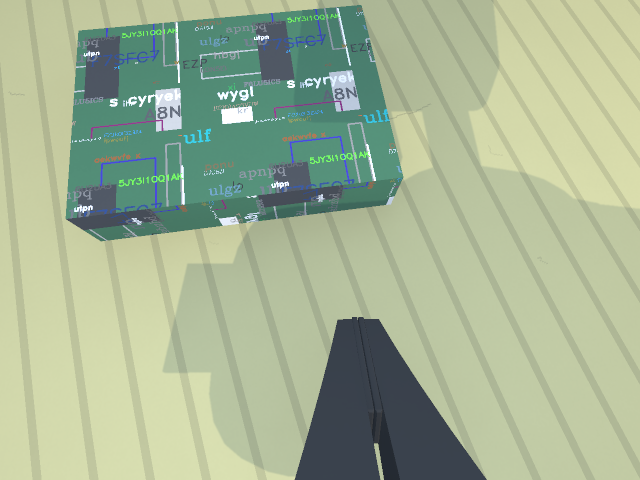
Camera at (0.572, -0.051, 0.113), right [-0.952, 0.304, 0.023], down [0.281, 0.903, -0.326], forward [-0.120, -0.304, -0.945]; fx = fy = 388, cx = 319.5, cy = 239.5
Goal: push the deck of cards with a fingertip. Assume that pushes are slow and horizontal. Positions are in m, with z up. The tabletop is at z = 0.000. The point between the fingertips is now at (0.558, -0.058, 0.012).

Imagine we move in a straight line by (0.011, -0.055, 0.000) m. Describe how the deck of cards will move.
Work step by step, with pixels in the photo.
The push goes from (356, 331) to (261, 161).
In the photo, it goes mostly up.
The center of mass is at (236, 118). Projected to the push's height, it's at (234, 112).
The push's line passes through the center of mass.
Pushing up, through the center of mass, slides it with almost no turn.
Answer: It slides along with almost no turn.

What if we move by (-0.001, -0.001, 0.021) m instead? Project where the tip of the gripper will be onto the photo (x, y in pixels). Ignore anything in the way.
(372, 312)

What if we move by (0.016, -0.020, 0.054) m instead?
(236, 180)
